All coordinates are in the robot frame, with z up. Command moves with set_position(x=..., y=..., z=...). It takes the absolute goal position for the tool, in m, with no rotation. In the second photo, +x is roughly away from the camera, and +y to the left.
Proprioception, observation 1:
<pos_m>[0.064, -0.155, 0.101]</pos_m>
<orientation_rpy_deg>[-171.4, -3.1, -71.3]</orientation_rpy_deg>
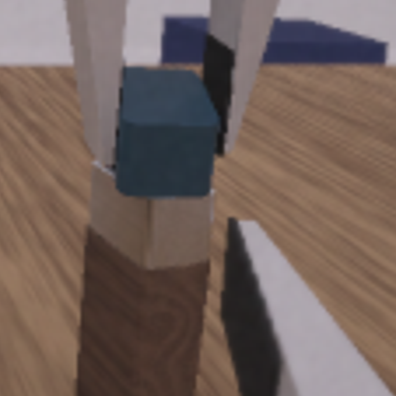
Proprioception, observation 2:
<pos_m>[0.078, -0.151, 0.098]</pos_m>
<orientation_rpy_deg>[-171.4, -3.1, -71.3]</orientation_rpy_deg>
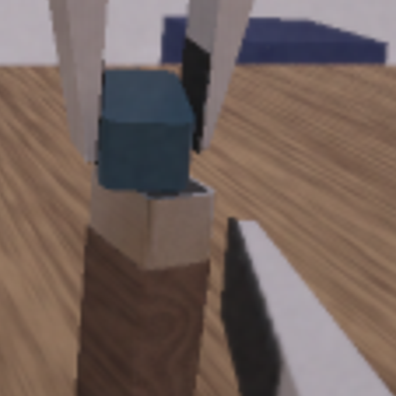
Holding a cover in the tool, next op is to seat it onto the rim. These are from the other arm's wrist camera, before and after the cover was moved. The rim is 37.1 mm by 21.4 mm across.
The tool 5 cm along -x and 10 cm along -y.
set_position(x=0.028, y=-0.251, z=0.098)
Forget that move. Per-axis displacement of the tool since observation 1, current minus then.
[0.014, 0.004, -0.003]
